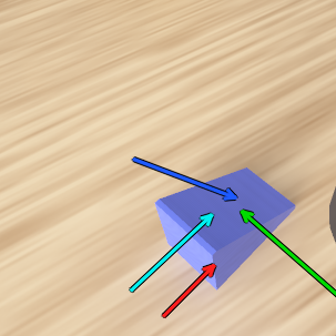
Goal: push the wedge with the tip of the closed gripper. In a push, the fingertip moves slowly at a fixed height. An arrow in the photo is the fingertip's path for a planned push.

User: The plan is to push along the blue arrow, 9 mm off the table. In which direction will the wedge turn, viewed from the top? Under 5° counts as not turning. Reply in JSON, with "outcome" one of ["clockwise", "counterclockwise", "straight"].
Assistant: {"outcome": "clockwise"}
